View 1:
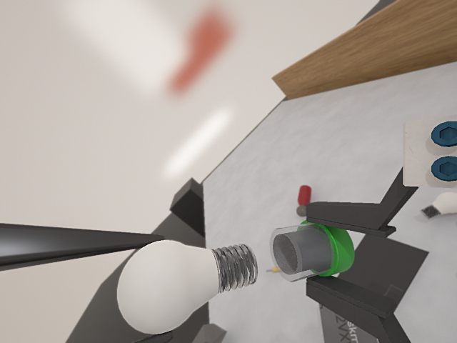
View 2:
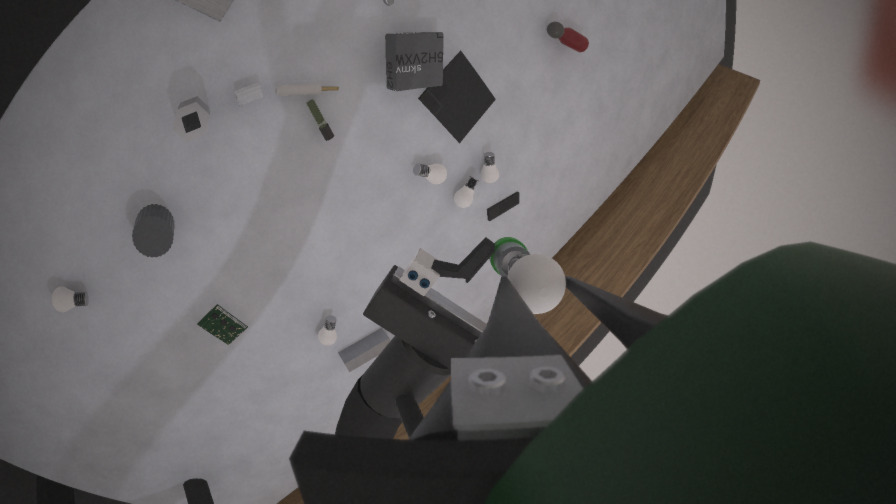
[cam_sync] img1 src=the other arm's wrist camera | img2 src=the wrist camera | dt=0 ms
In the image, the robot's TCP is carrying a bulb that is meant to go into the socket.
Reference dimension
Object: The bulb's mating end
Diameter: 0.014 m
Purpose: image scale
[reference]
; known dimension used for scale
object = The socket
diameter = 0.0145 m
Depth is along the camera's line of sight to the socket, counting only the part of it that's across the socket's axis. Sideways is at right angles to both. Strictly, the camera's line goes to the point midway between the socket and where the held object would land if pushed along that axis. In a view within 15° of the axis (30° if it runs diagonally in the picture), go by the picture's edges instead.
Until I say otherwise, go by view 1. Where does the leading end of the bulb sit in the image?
(248, 262)
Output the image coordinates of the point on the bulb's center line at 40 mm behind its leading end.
(123, 291)
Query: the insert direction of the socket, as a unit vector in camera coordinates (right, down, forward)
[0.92, -0.03, 0.39]
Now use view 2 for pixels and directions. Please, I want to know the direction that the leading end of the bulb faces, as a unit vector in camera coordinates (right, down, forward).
[-0.01, -0.19, 0.98]
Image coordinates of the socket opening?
(515, 264)
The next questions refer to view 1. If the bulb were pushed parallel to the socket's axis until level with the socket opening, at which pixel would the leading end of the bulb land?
(281, 255)
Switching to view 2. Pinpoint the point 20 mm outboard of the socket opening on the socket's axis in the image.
(523, 273)
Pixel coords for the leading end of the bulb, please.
(521, 267)
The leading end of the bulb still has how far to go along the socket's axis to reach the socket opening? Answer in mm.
14.4 mm
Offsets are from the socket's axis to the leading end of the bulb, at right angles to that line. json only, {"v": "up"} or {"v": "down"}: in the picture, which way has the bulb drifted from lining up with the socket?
{"v": "up"}
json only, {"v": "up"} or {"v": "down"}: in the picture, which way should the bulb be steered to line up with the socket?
{"v": "down"}
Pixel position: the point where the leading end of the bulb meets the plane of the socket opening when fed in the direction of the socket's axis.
(515, 260)
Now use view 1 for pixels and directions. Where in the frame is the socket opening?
(284, 253)
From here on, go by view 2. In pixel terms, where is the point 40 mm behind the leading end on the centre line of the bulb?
(542, 291)
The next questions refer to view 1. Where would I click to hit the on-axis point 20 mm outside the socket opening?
(236, 264)
